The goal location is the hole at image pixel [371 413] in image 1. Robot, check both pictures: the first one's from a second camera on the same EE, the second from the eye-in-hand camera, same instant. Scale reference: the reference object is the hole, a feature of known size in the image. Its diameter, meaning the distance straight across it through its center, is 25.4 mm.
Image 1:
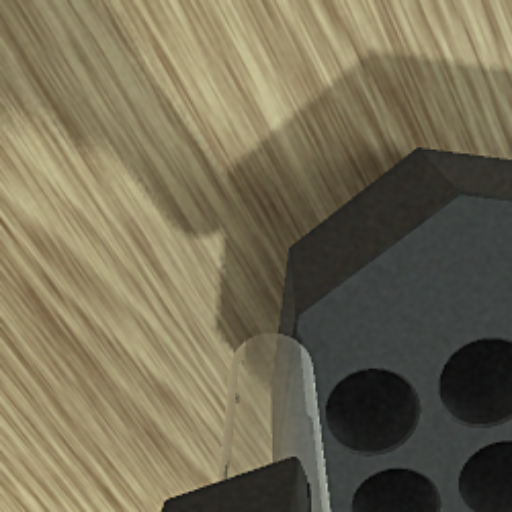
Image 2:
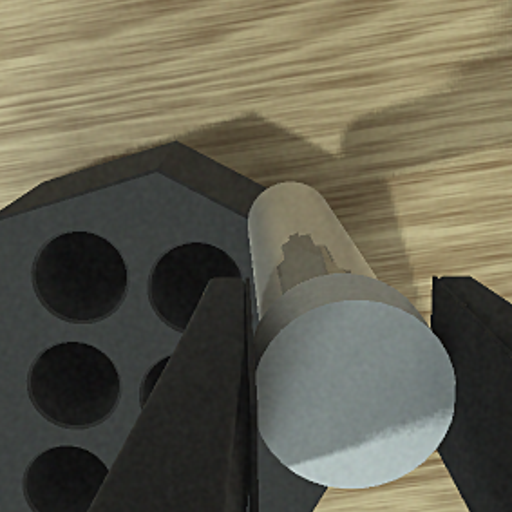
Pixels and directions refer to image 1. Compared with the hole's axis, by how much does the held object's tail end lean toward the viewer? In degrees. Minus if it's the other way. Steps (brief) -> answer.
If it were straight, the held object would be seen about 23° from end-on
It's seen about 22° from end-on
Its tail end leans 23 - 22 = 1° toward the viewer, so its leading end points away from the viewer
Final answer: +1
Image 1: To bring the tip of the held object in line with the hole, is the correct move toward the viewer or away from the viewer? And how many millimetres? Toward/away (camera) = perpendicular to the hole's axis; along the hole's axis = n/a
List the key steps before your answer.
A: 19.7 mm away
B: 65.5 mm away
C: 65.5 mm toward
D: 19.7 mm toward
Image 1: leading end at (271, 371), hole at (371, 413)
Image 2: leading end at (289, 222), hole at (196, 288)
Let g be the gap along the axis, d the offset away from image 1's camera, and s the offset to the right in image 1
s ≈ -24.7 mm
In image 1 it looks -17.0 mm out along the axis: 0.45 g + 0.89 d + 0.1 s = -17.0
In image 2 it looks 20.7 mm across the axis (right is positive): -1.0 d - 0.04 s = 20.7
Solving: g = 6.7 mm, d = -19.7 mm
Final answer: A
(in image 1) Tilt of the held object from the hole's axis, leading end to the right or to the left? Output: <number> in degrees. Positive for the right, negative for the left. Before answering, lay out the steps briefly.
Leading end at (271, 371)
50 mm back along its center line: (272, 462)
If it were straight, that would be at (273, 464)
The difference has a component of 0.7 px to the left
At about 4.8 px/mm, that's 0.7 / 4.8 = 0.1 mm
Its tail end leans asin(0.1 / 50) = 0° that way
Final answer: 0
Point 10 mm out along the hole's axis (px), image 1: (375, 429)
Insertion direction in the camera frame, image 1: [-0.02, -0.49, 0.87]
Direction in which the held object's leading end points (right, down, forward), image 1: [-0.02, -0.48, 0.88]
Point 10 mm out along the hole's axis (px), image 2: (194, 300)
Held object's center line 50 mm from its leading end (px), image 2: (310, 279)
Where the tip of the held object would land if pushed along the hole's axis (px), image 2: (287, 216)
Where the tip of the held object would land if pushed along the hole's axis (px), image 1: (271, 360)
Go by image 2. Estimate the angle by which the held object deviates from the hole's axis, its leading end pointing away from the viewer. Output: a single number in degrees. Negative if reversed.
0
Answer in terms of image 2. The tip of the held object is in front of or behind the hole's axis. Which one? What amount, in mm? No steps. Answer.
In front, 19.5 mm
